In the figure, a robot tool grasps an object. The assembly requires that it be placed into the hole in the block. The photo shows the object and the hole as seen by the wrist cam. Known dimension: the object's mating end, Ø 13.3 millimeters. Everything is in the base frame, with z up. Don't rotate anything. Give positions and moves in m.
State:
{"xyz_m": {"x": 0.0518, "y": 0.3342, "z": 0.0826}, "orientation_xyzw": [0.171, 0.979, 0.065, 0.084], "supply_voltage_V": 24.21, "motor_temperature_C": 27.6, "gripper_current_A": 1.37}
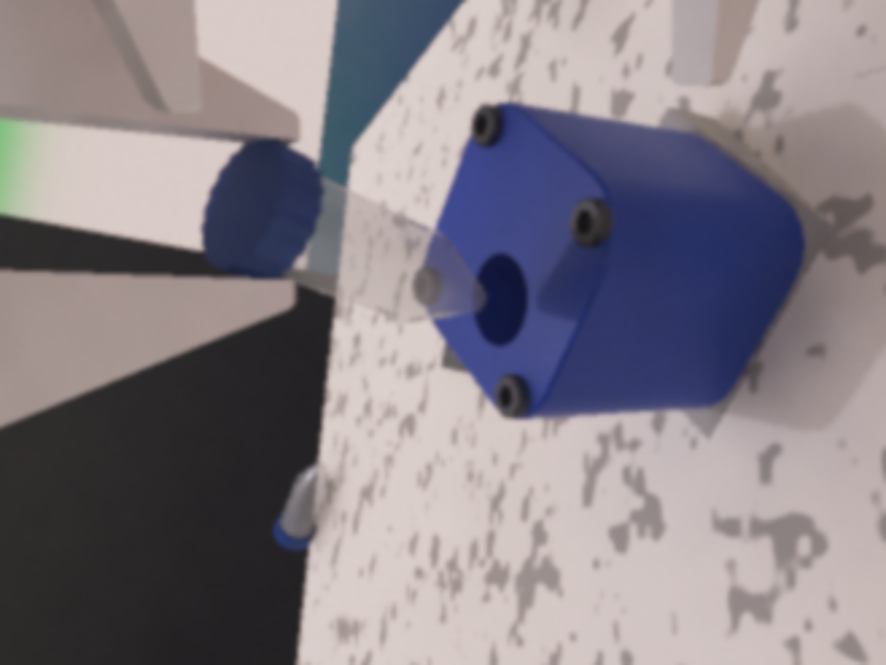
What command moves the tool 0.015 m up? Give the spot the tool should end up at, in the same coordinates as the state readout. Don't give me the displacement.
{"x": 0.0518, "y": 0.3342, "z": 0.0976}
